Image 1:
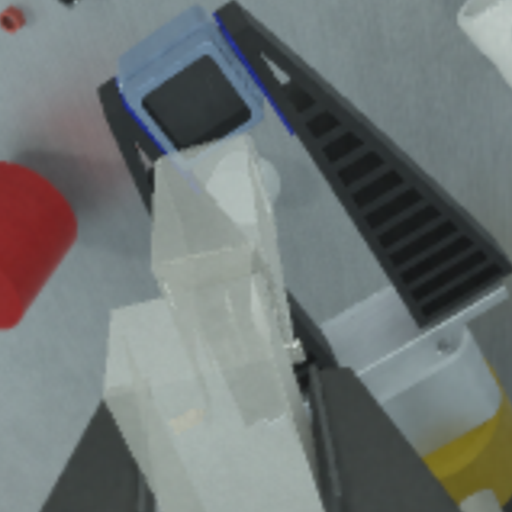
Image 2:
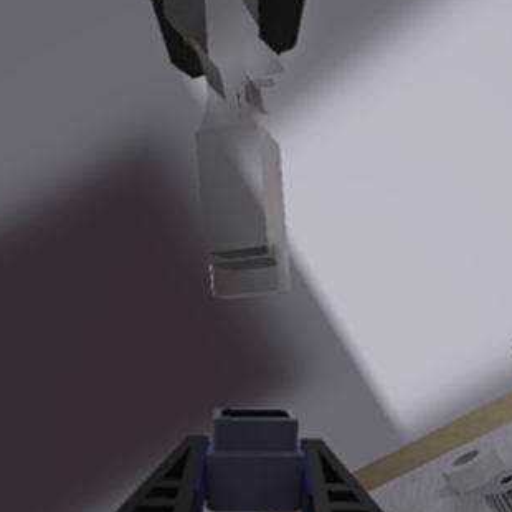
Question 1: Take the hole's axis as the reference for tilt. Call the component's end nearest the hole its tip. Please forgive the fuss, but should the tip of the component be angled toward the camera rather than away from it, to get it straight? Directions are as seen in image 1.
No
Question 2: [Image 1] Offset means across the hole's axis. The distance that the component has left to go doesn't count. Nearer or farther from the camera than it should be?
farther
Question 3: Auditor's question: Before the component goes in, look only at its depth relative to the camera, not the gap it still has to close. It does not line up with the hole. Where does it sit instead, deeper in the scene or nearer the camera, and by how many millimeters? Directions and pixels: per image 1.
Deeper in the scene, 1.9 mm
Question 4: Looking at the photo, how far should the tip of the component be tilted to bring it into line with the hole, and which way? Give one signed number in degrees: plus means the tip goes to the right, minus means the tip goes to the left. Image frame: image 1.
-6°
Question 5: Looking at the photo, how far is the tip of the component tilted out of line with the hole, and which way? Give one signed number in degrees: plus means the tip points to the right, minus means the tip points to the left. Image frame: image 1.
6°
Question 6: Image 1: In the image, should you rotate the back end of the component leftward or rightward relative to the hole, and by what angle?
Rightward, 6°
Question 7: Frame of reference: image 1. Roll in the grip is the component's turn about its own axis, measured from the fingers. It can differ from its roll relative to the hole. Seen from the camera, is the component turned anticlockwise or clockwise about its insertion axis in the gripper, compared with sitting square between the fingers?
Anticlockwise
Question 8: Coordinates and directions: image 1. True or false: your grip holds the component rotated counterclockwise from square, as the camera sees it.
True
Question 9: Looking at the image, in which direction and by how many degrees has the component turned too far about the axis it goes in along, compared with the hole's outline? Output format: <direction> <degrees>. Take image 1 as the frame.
clockwise 17
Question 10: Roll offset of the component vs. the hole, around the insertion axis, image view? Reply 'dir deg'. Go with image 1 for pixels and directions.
cw 17
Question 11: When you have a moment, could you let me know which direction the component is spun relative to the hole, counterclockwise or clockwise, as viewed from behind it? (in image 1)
Clockwise
